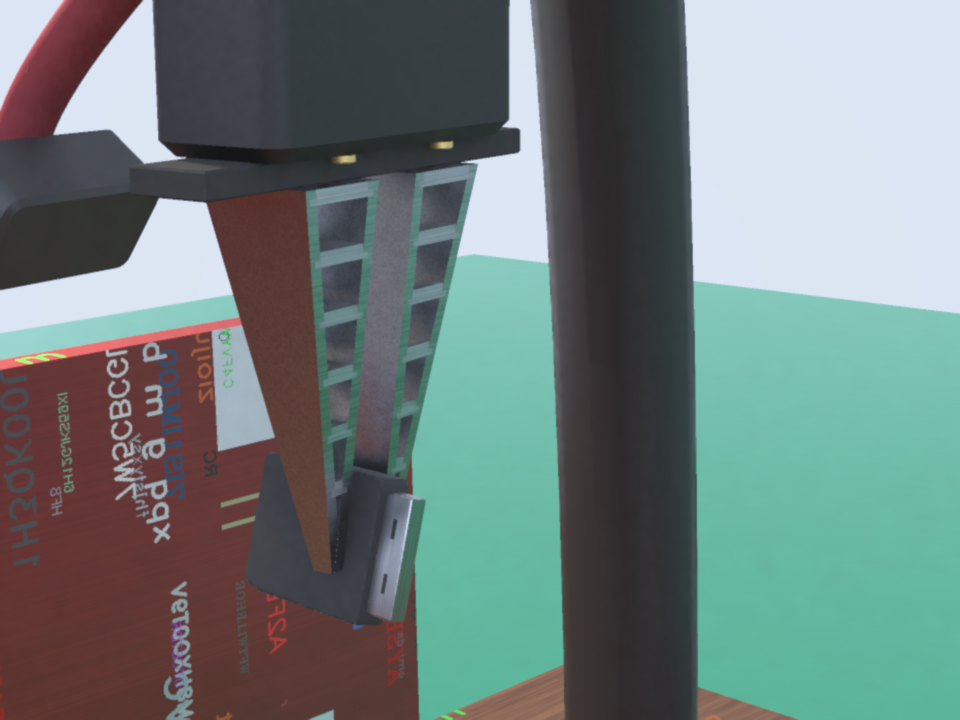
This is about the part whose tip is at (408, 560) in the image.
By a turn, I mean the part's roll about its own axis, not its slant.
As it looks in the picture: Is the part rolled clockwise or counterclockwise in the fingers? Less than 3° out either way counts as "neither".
Clockwise
